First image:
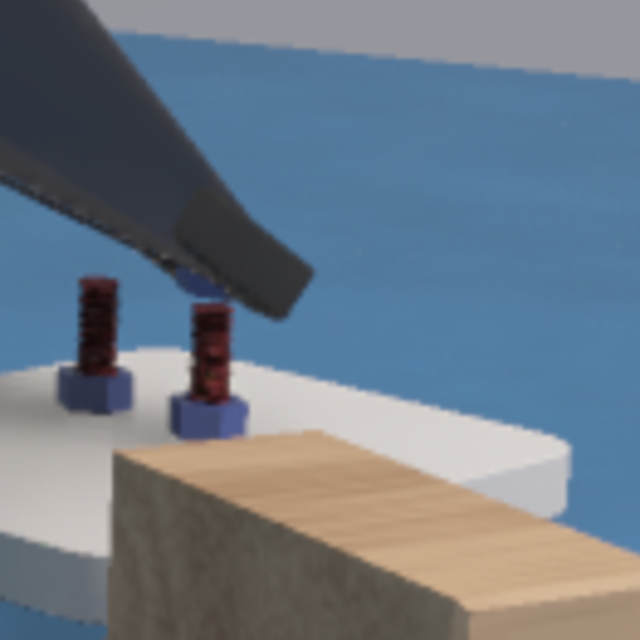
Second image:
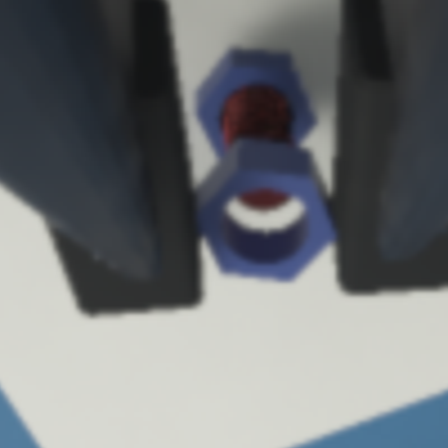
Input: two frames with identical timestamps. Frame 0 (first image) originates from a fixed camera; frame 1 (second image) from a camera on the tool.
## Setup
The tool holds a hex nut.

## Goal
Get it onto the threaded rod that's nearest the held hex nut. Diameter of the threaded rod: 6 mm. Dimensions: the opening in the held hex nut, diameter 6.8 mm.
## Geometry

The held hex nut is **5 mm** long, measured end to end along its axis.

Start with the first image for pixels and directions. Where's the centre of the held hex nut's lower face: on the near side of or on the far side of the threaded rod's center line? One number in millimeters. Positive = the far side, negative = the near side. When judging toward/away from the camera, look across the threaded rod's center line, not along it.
+0.1
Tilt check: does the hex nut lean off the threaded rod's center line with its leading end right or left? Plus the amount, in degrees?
5.0° left
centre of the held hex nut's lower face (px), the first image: (214, 292)
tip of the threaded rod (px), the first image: (212, 305)
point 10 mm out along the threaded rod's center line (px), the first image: (216, 232)
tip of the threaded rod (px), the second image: (264, 181)
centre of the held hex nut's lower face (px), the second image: (265, 193)
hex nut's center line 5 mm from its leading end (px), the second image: (265, 226)
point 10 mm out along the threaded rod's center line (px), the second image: (271, 240)
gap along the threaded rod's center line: 1.8 mm
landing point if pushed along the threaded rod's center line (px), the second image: (264, 183)
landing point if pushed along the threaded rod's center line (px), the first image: (213, 305)
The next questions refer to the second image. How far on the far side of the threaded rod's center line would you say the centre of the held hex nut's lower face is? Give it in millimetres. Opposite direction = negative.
+0.2
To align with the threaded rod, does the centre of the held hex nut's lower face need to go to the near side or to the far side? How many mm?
0.2 mm to the near side
